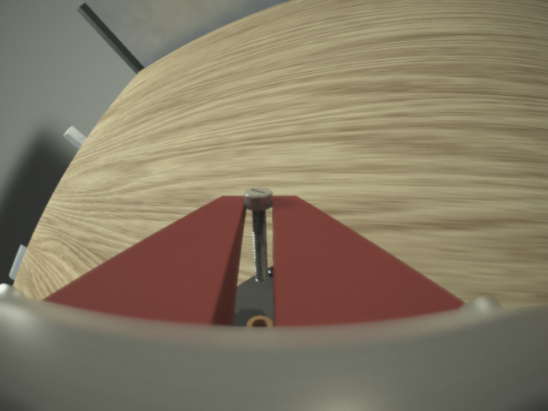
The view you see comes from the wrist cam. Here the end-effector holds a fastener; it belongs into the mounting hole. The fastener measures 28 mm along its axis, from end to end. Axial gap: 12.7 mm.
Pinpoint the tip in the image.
(261,278)

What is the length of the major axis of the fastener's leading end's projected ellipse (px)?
13 px

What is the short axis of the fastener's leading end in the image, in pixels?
7 px

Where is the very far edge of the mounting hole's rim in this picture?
(259,319)

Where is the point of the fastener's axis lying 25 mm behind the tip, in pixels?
(258,201)

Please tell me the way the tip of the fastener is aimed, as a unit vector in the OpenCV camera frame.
[0.02, 0.92, 0.40]

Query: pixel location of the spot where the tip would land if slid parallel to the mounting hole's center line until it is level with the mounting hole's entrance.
(262,308)

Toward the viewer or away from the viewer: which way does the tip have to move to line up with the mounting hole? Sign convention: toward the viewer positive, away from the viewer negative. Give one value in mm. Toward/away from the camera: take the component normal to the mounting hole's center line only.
7.5

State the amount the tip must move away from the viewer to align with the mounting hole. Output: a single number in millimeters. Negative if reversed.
-7.5

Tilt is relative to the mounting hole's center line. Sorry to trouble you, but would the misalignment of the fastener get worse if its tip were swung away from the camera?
No

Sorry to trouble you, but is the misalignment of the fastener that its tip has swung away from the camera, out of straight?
No
